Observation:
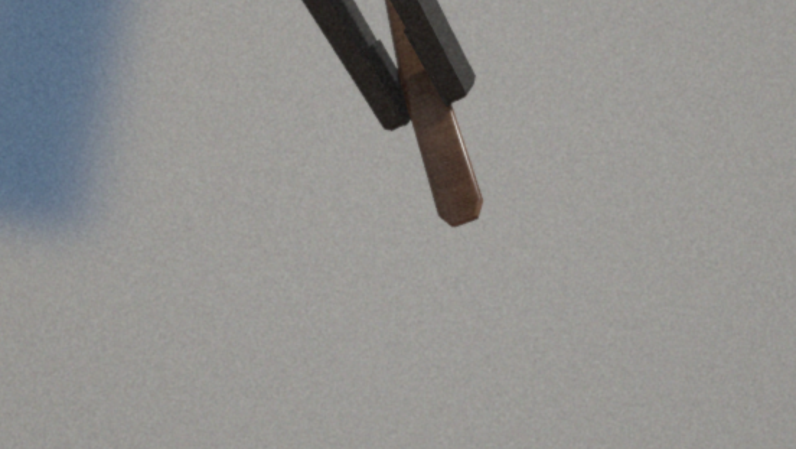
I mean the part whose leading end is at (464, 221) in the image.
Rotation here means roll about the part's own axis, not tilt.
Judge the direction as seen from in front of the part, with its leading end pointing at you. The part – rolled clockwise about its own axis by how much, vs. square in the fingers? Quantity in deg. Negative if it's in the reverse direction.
+17
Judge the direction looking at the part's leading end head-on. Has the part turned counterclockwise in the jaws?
no
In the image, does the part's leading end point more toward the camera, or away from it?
toward
